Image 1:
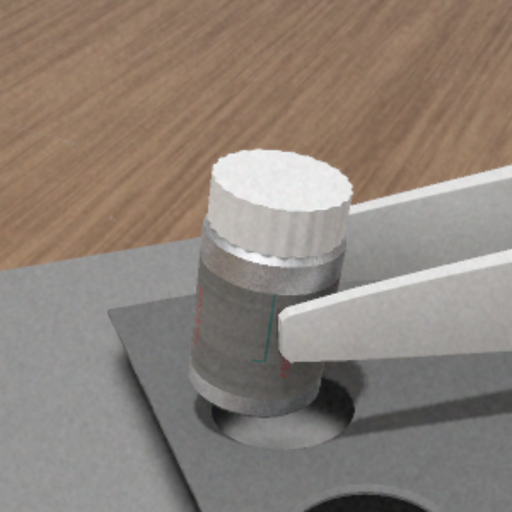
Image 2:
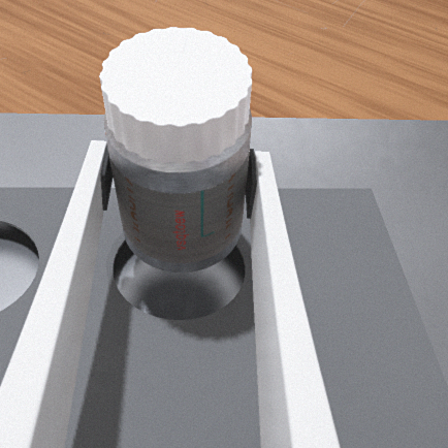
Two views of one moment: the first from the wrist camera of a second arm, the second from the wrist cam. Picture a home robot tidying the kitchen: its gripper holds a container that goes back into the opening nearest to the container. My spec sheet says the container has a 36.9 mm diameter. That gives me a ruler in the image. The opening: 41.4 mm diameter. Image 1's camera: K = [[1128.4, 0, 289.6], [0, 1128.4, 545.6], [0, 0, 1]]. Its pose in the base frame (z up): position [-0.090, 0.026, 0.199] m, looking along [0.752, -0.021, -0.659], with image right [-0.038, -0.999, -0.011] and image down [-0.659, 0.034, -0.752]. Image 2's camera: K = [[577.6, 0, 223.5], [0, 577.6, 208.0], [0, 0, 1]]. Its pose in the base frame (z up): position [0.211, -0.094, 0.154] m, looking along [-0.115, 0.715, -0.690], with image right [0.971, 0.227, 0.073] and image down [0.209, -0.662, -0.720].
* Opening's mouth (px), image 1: (283, 404)
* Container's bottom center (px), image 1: (253, 383)
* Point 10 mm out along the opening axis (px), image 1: (282, 374)
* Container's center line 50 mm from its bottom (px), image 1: (277, 217)
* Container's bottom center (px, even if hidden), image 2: (182, 225)
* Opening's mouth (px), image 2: (179, 263)
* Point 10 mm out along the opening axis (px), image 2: (180, 241)
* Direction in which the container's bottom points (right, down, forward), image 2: [-0.03, 0.61, 0.79]
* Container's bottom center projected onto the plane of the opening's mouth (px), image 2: (182, 243)
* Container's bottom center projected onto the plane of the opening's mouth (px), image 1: (254, 408)

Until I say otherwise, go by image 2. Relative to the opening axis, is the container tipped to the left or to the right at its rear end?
Left

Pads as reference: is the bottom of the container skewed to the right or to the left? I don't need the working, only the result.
Right

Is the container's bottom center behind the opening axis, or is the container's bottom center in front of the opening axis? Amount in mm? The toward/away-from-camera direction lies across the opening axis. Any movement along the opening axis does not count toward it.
Behind, 8.4 mm

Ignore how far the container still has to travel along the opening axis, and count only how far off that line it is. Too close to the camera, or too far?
Too far.

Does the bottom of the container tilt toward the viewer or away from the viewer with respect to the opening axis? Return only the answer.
Away
